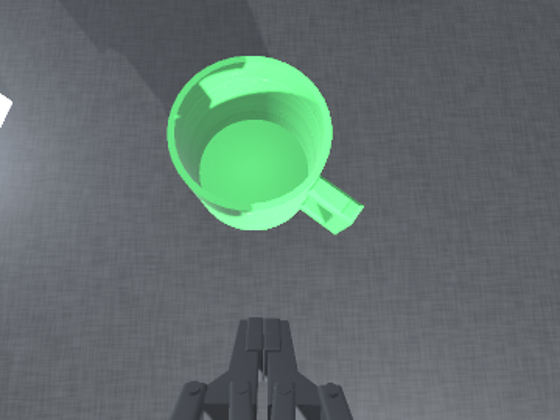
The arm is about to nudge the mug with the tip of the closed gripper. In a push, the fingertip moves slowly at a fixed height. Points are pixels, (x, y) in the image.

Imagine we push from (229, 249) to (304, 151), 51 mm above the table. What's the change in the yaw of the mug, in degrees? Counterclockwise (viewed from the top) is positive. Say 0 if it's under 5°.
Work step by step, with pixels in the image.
In the image, it goes mostly up.
The center of mass is at (260, 162). Projected to the push's height, it's at (260, 154).
The push's line passes right of the center of mass.
Pushing up, right of the center of mass, turns it counterclockwise.
Answer: 37
